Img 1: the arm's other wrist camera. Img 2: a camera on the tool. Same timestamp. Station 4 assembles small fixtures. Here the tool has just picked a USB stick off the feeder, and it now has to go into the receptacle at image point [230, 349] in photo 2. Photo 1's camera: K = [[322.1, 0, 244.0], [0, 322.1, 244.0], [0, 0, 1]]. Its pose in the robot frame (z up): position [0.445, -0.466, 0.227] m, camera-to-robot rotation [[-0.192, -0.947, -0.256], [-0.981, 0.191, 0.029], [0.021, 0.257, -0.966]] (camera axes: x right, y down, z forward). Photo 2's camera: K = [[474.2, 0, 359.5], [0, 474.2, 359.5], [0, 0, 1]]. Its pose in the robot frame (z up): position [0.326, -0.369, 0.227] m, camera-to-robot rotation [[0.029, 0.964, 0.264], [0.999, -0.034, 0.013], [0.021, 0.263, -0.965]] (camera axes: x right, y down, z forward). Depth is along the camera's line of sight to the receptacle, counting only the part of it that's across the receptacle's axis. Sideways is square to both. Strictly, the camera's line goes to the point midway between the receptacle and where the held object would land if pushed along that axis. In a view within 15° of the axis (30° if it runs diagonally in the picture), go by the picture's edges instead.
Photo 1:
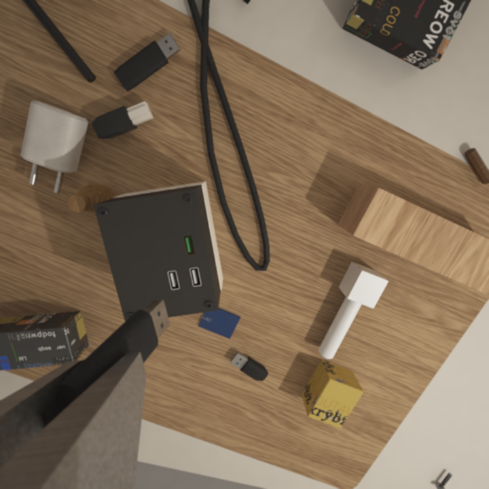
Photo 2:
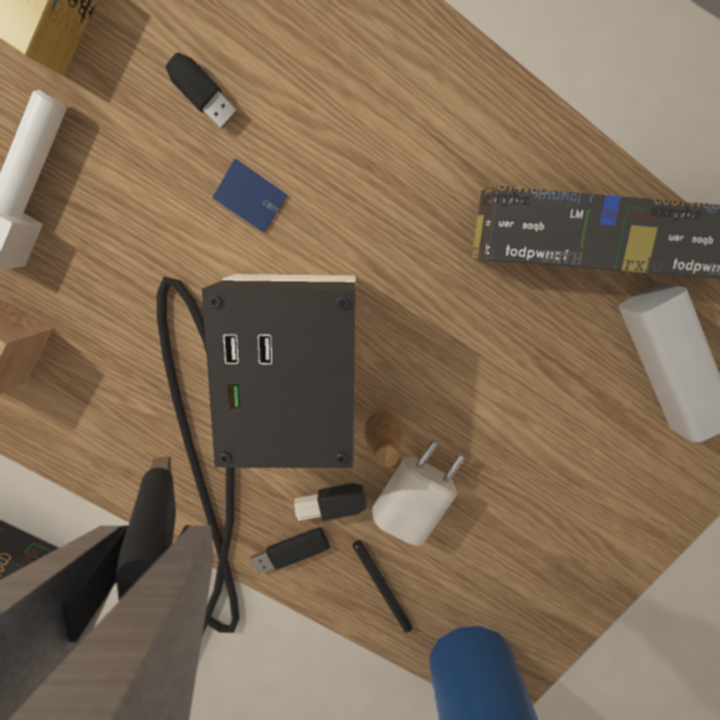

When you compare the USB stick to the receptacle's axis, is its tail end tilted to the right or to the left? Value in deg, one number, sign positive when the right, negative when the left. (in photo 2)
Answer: +16
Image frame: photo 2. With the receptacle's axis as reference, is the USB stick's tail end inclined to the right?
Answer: Yes
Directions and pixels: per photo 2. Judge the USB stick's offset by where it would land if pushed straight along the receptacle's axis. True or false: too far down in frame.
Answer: True
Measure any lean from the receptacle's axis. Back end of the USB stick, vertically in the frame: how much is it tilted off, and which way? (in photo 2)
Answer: 2°, up
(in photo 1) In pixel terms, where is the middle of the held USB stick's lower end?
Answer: (162, 312)
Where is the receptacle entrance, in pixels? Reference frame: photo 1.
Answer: (195, 277)
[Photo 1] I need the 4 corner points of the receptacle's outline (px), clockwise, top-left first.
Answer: (190, 268), (197, 267), (200, 285), (193, 286)
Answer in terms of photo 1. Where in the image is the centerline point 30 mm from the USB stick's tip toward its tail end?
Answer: (118, 359)
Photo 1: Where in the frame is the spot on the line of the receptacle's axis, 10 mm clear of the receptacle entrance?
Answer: (193, 282)
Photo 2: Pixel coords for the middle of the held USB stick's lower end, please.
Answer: (163, 476)
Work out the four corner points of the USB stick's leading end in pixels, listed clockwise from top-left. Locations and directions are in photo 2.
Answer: (153, 457), (170, 455), (173, 494), (156, 496)
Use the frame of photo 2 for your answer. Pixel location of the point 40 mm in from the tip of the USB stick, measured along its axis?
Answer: (146, 563)
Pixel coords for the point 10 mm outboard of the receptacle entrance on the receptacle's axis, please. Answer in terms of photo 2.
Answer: (225, 354)
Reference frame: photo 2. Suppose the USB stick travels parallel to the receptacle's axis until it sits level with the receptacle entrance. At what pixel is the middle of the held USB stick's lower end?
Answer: (233, 384)
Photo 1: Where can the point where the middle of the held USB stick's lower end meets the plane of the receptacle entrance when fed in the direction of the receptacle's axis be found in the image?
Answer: (190, 254)
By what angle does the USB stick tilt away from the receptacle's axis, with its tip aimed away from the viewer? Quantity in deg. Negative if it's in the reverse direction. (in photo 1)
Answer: -11
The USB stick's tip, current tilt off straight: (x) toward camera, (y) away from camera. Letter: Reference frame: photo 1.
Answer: x
